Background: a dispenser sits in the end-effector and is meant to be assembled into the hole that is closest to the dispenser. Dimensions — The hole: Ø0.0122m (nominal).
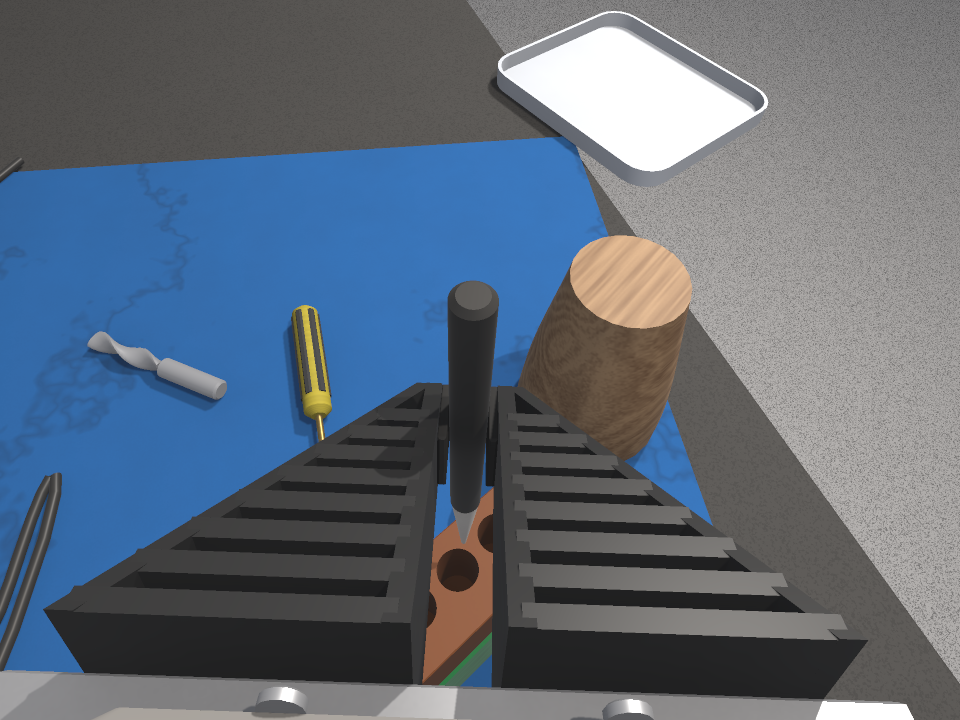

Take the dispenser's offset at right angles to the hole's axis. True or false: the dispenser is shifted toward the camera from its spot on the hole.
False
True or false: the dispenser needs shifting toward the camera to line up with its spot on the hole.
True
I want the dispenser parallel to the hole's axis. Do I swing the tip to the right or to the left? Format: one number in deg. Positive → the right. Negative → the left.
-0.1
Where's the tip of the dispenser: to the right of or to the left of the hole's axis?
Right
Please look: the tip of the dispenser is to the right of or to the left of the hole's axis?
Right
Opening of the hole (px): (457, 569)
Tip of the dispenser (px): (463, 541)
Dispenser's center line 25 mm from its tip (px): (464, 508)
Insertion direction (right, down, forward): [-0.04, 0.55, 0.83]
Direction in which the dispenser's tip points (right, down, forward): [-0.03, 0.56, 0.83]
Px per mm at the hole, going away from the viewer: 3.5
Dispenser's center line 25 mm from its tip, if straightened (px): (465, 508)
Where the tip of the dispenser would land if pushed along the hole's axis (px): (462, 560)
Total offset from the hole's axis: 3.1 mm
